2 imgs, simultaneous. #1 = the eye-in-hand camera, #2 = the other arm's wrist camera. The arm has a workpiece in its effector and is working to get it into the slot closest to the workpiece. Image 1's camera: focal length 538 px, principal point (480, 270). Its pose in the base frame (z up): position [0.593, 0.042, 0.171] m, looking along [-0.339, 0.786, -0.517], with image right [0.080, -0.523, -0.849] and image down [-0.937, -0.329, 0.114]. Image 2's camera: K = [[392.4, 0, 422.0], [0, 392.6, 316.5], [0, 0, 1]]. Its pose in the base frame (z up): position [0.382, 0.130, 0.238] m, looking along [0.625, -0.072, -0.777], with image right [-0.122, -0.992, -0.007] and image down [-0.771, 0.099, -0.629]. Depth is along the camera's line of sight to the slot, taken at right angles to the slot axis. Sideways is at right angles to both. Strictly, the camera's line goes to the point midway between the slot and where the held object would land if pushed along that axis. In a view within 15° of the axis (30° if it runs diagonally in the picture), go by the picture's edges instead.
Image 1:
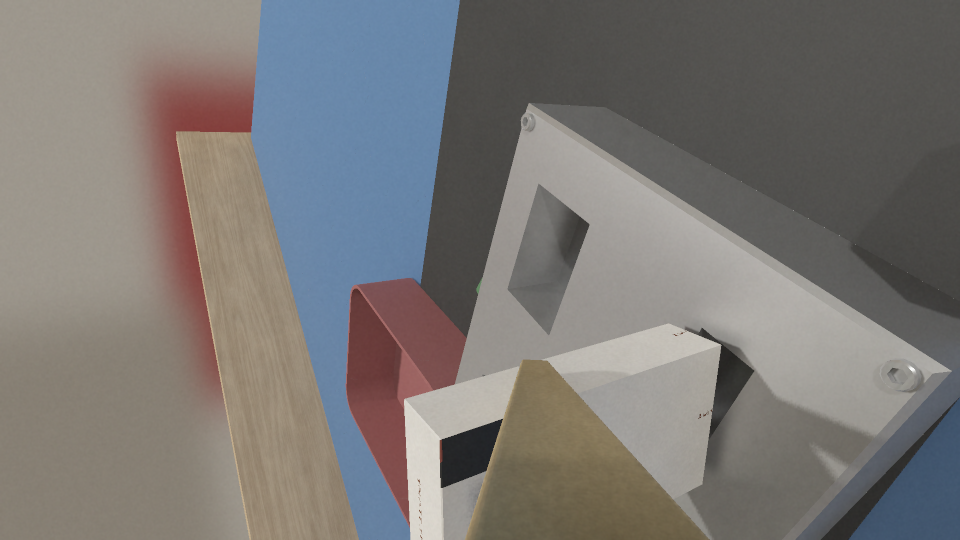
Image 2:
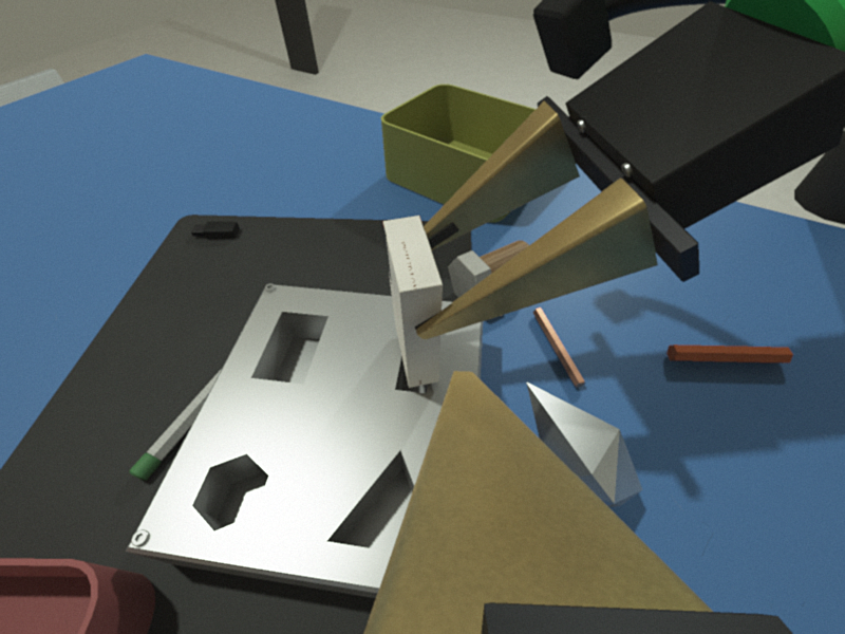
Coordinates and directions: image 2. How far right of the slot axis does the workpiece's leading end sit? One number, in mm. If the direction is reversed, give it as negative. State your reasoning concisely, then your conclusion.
Tip at (416, 352), slot at (416, 359)
Gap along the axis ≈ 4.1 mm
Pushed straight in, it lands at (416, 356)
Its miss has a component of 0.3 px right
Scale that way ≈ 1.69 px/mm
Offset = 0.3 / 1.69 = 0.2 mm
Final answer: +0.2

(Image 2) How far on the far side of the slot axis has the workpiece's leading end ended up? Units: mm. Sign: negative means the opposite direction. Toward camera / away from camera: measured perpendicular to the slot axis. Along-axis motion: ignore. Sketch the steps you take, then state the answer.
Image 2: tip at (416, 352), slot at (416, 359)
Image 1: tip at (686, 403), slot at (693, 404)
Let g be the gap along the axis, d the offset away from image 2's camera, and s the offset to the right in image 2
s ≈ 0.2 mm
In image 2 it looks 3.7 mm out along the axis: 0.54 g + 0.84 d = 3.7
In image 1 it looks 1.6 mm out along the axis: 0.67 g - 0.59 d - 0.46 s = 1.6
Solving: g = 4.1 mm, d = 1.8 mm
Final answer: +1.8

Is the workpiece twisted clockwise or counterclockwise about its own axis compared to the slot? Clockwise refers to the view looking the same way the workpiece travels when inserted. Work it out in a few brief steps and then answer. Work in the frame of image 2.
Across its tip, its midline runs from (401, 355) to (430, 349)
Matched to the slot, that would run from (401, 351) to (430, 354)
So it's rolled about 20° counterclockwise
Final answer: counterclockwise

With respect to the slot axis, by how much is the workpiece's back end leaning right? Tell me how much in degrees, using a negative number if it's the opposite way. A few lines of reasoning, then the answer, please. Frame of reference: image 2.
Tip at (416, 352)
50 mm back along its center line: (413, 298)
If it were straight, that would be at (414, 295)
The difference has a component of 1.2 px left
At about 2.06 px/mm, that's 1.2 / 2.06 = 0.6 mm
Its back end leans asin(0.6 / 50) = 1° that way, so its tip points right
Final answer: -1

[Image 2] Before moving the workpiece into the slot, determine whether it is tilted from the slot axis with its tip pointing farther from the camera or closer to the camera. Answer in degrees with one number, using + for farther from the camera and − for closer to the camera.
+2

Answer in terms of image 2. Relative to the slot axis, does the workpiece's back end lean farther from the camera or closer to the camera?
closer
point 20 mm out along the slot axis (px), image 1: (645, 422)
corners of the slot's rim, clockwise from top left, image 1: (701, 327), (754, 370), (685, 475), (644, 431)
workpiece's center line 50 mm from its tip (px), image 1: (545, 459)
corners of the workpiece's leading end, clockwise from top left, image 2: (395, 326), (422, 321), (438, 381), (408, 387)
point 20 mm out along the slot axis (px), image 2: (415, 339)
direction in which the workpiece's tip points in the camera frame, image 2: [0.02, 0.60, 0.80]
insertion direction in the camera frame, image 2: [0.01, 0.63, 0.78]
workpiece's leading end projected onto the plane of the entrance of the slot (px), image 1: (695, 399)
